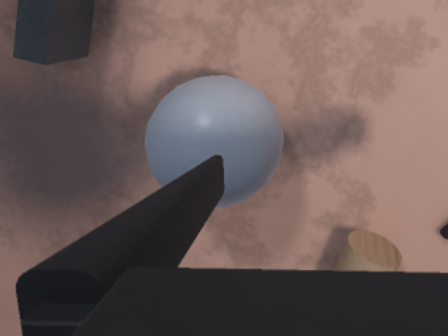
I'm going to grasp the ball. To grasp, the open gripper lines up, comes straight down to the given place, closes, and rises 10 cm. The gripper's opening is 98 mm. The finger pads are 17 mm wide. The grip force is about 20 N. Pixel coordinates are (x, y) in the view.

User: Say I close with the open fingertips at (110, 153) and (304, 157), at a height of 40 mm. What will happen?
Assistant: It's held firmly, and lifts cleanly.
